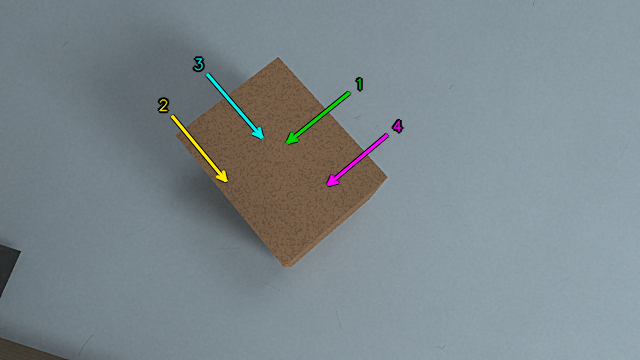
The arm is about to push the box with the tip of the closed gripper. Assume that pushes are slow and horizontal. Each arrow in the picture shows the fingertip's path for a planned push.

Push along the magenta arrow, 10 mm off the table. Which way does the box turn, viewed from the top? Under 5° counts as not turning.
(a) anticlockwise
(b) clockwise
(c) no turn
b
